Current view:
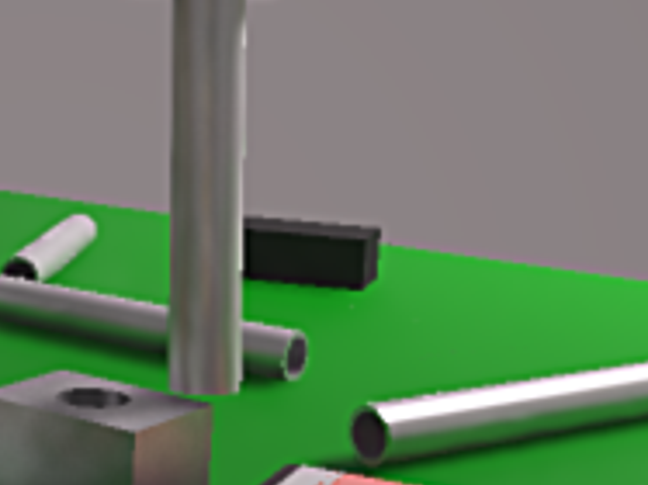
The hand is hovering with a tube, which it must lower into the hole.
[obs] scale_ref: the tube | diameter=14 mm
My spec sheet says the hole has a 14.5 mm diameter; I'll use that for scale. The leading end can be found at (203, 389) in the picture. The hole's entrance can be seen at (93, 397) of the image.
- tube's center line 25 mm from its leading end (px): (205, 262)
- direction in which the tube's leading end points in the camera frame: [0.00, 0.99, 0.12]
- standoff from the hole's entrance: 0.9 mm
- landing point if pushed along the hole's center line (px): (203, 394)

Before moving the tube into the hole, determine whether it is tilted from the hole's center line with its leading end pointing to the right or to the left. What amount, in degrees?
2 degrees right

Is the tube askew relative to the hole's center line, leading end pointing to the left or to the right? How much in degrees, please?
2 degrees right

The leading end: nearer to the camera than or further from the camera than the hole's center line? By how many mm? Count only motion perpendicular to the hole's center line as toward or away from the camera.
Can't tell exactly from this view: somewhere between 6.0 mm further and 17.0 mm further. A closer look or another angle would help.
